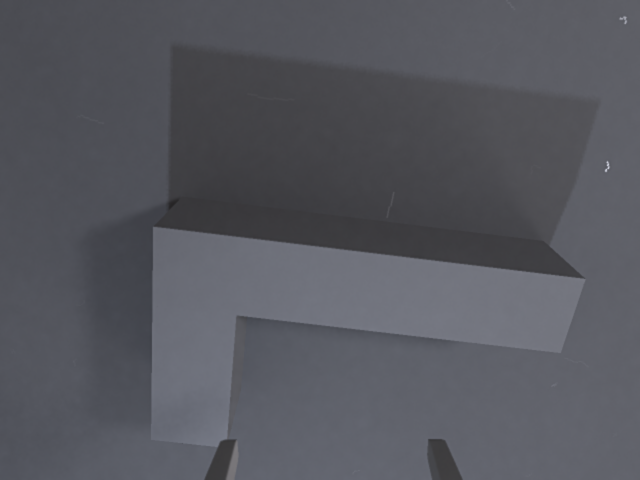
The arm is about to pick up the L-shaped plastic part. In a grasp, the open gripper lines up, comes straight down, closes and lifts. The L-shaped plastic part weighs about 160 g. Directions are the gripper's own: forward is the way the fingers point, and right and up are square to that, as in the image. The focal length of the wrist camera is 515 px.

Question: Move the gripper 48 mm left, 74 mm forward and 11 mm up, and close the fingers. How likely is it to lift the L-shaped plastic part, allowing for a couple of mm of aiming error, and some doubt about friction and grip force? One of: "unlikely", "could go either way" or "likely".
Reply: unlikely

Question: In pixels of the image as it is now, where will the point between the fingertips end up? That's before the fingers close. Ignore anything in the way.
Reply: (195, 270)

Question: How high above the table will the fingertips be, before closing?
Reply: 16 mm

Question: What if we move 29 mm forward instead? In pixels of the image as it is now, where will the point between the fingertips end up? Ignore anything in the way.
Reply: (331, 370)

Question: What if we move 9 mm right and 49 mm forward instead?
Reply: (359, 333)

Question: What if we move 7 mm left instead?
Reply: (303, 447)

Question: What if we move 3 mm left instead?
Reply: (320, 447)
